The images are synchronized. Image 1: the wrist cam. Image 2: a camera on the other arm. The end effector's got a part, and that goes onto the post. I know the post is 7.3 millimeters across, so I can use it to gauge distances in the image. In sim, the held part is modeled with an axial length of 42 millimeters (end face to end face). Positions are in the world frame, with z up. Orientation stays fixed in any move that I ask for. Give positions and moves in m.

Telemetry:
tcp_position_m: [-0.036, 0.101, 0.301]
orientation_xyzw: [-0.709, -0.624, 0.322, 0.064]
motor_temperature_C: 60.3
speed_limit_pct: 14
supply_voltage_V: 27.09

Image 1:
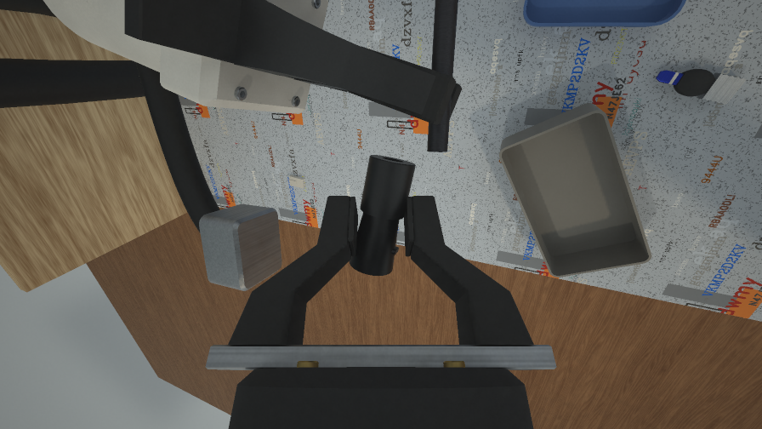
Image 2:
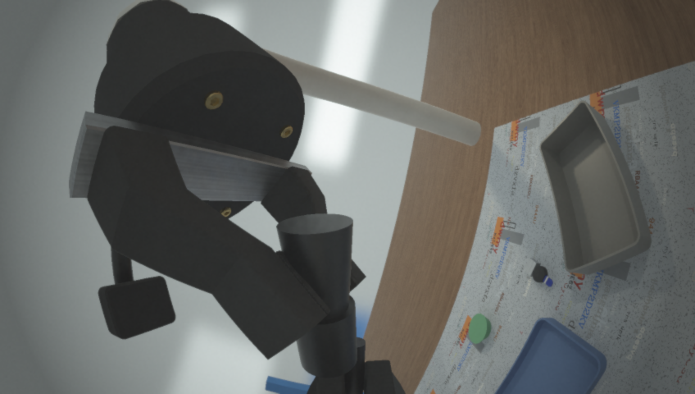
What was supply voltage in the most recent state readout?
27.09 V

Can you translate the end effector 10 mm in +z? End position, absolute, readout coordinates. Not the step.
[-0.036, 0.101, 0.311]
